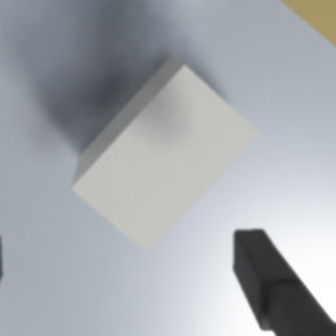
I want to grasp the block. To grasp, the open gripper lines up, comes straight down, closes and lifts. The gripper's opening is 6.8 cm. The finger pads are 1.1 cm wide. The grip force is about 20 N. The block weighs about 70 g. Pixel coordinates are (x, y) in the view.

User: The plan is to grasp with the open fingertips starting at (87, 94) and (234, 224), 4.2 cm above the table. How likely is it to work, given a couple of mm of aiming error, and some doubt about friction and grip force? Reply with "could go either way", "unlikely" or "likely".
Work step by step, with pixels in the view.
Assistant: Way in: clear.
Between the pads: nothing. They close 0.4 cm short of it.
Answer: unlikely
